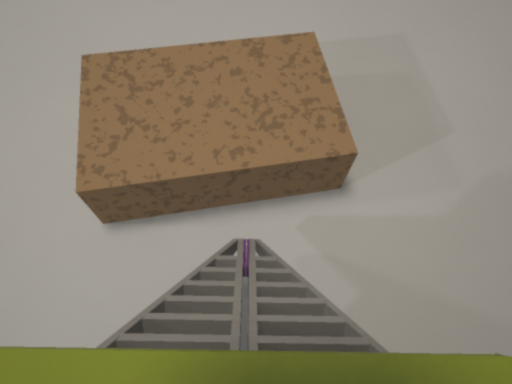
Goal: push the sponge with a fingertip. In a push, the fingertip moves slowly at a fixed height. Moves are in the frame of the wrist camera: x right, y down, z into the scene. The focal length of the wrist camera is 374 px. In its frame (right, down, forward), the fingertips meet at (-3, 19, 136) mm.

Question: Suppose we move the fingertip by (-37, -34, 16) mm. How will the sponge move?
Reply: It slides, and turns clockwise by about 20° (seen from above).

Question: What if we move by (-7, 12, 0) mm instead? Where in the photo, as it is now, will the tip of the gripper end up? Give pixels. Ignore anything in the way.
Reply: (228, 277)

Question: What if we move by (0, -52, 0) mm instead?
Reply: (246, 100)
